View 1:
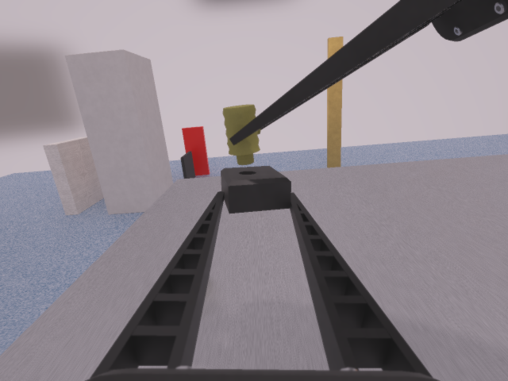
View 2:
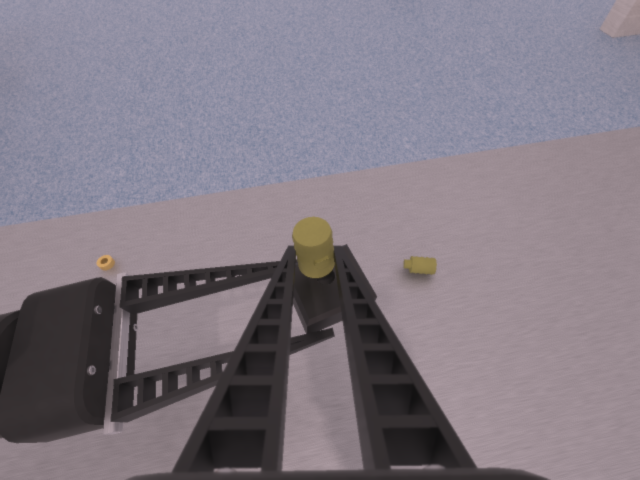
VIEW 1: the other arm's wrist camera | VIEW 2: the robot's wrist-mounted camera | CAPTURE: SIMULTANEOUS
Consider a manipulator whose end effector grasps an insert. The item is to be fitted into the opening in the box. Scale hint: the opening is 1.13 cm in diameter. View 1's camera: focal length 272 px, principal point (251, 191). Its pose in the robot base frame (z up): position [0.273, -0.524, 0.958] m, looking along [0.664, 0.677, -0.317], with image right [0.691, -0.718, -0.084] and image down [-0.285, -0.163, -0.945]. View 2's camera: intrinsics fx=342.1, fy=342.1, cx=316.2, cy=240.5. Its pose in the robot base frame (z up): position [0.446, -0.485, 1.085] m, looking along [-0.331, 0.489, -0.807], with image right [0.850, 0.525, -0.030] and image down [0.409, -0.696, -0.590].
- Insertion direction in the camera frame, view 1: [0.01, 0.96, 0.28]
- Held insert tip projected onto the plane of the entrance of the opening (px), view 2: (317, 275)
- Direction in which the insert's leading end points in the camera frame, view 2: [0.08, 0.60, 0.79]
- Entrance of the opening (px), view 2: (325, 275)
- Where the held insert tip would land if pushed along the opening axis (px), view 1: (246, 174)
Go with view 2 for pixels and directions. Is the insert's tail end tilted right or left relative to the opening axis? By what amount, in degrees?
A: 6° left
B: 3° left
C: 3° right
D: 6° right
A
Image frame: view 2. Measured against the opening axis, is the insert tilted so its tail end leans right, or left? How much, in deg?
6° left
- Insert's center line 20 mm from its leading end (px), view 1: (241, 131)
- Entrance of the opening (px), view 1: (247, 172)
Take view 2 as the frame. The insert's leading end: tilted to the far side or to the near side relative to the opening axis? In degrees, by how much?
4° to the near side
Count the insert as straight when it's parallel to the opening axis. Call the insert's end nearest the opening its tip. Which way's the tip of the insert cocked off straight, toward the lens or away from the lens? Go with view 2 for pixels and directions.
Toward
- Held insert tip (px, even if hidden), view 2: (317, 269)
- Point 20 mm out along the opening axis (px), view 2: (327, 258)
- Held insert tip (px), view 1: (245, 162)
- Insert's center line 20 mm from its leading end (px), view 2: (314, 248)
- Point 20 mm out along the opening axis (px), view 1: (246, 142)
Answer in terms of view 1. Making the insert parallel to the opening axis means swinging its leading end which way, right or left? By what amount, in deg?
6° left
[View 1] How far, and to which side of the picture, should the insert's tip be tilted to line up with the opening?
6° to the left
